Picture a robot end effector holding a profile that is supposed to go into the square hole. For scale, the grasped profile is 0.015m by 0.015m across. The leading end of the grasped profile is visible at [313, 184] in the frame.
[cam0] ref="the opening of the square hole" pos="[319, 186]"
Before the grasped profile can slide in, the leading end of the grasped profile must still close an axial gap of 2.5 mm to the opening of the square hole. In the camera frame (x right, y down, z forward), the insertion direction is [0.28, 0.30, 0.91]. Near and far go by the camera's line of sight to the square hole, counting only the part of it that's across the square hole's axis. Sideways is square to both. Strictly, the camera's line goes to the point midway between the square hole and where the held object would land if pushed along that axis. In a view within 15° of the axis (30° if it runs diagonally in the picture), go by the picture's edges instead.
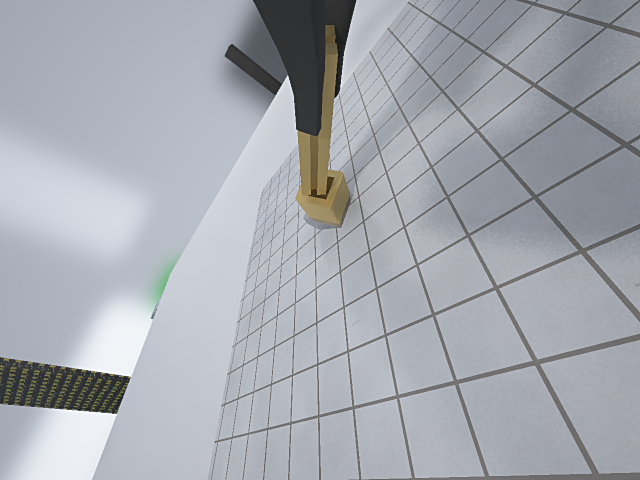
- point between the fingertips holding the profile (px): [318, 112]
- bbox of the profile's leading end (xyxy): [301, 174, 325, 195]
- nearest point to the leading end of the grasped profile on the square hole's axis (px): [317, 184]
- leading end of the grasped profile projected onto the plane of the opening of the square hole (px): [314, 186]
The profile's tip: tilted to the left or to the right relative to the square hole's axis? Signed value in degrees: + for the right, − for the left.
-16
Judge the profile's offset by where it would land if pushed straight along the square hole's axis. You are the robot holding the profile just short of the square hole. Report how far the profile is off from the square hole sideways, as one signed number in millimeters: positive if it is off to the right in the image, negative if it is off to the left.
-2.8 mm
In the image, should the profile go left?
No
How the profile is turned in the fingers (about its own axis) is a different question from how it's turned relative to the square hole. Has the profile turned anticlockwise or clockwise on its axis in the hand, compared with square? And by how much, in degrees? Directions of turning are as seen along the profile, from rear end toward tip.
anticlockwise, 25°
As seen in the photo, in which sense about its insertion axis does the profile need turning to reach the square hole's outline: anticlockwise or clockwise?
clockwise
